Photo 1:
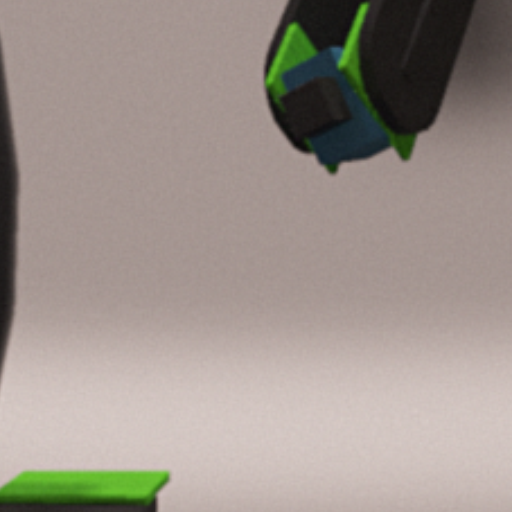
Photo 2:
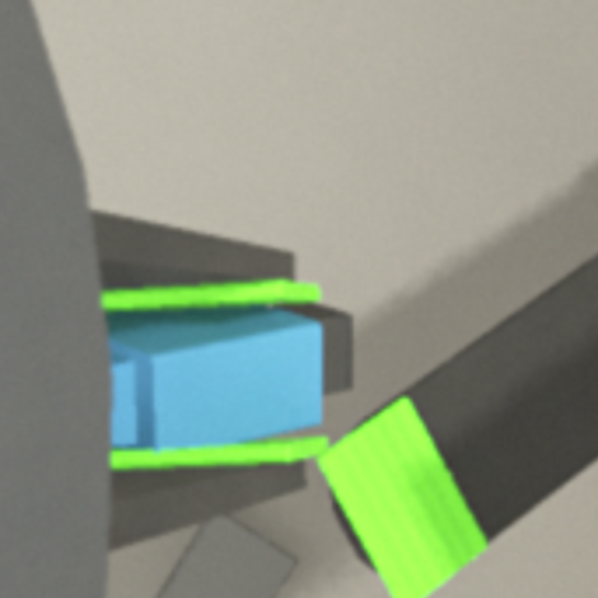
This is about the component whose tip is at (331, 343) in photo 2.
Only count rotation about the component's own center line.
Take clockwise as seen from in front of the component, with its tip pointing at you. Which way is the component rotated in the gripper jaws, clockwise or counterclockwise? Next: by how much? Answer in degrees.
14 degrees counterclockwise
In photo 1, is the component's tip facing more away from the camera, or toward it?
toward
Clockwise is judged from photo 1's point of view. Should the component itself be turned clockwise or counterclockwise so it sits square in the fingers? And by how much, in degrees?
14 degrees clockwise
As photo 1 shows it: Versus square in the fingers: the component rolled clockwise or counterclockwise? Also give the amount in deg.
14 degrees counterclockwise
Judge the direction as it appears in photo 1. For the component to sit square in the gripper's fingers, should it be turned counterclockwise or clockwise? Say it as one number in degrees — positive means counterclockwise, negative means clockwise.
-14
